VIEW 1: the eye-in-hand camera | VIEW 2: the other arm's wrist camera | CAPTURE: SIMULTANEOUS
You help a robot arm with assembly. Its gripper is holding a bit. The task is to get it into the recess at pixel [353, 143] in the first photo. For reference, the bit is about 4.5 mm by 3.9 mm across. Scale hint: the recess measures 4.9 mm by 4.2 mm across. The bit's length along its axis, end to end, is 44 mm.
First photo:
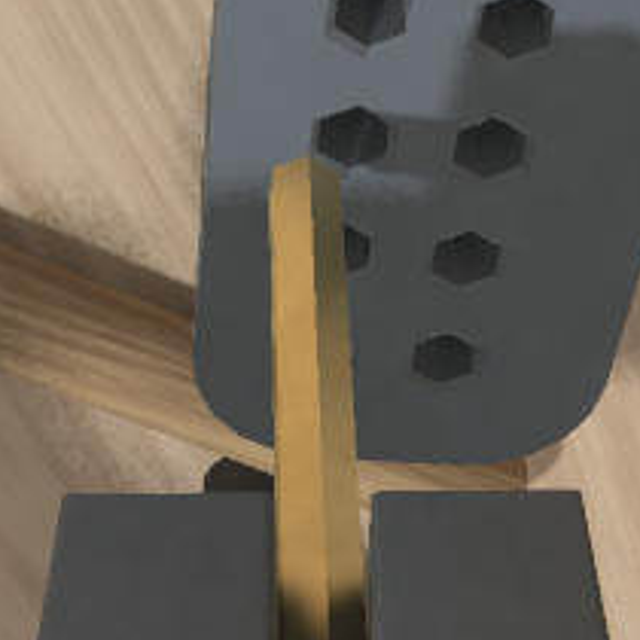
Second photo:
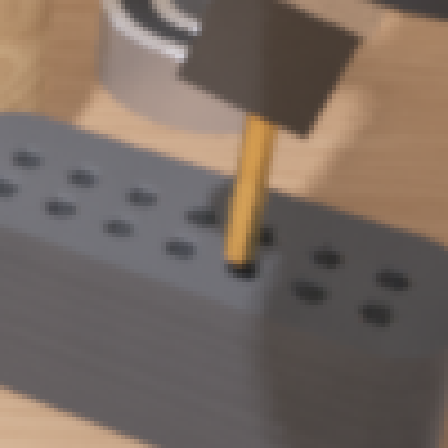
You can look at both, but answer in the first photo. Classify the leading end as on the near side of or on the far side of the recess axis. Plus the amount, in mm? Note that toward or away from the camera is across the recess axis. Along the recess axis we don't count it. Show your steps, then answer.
The first photo: leading end at (304, 181), recess at (353, 143)
The second photo: leading end at (238, 254), recess at (244, 267)
Let g be the gap along the axis, d the offset away from the first photo's camera, and s the offset to the right in the first photo
s ≈ -3.0 mm
In the first photo it looks 2.1 mm out along the axis: 0.63 g + 0.78 d + 0.02 s = 2.1
In the second photo it looks 1.6 mm out along the axis: 0.79 g - 0.07 d + 0.6 s = 1.6
Solving: g = 4.2 mm, d = -0.7 mm
So: near side, 0.7 mm
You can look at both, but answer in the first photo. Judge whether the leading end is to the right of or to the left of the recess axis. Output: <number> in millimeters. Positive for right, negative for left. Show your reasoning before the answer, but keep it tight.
Leading end at (304, 181), recess at (353, 143)
Gap along the axis ≈ 4.3 mm
Pushed straight in, it lands at (304, 136)
Its miss has a component of 49.5 px left
Scale that way ≈ 16.41 px/mm
Offset = 49.5 / 16.41 = 3.0 mm
So: -3.0
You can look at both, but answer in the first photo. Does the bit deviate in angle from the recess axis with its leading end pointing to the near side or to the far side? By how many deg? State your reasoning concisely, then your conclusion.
Leading end at (304, 181)
30 mm back along its center line: (320, 594)
If it were straight, that would be at (307, 584)
The difference has a component of 10.6 px to the far side
At about 12.84 px/mm, that's 10.6 / 12.84 = 0.8 mm
Its back end leans asin(0.8 / 30) = 2° that way, so its leading end points to the near side
So: near side, 2°
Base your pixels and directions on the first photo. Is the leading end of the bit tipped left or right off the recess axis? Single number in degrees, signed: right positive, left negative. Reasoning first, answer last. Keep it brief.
Leading end at (304, 181)
30 mm back along its center line: (320, 594)
If it were straight, that would be at (307, 584)
The difference has a component of 12.3 px right
At about 20.78 px/mm, that's 12.3 / 20.78 = 0.6 mm
Its back end leans asin(0.6 / 30) = 1° that way, so its leading end points left
So: -1
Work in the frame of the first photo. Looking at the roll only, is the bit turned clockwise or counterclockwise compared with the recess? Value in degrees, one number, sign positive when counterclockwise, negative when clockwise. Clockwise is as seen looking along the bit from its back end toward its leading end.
-1
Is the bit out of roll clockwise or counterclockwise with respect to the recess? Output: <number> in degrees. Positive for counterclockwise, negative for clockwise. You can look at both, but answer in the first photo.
-1
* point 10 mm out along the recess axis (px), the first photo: (357, 253)
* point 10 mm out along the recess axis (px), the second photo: (252, 208)
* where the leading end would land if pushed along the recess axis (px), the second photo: (235, 279)
